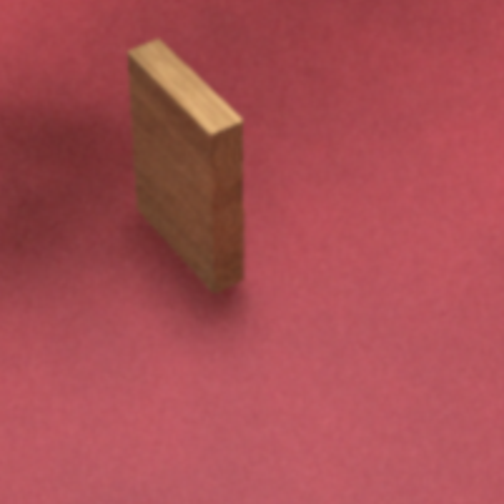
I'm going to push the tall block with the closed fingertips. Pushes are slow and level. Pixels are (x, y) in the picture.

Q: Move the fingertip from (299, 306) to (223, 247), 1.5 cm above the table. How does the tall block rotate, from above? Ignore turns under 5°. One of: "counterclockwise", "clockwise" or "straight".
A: straight

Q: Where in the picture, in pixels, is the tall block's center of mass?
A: (186, 167)

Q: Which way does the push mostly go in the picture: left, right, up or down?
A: left
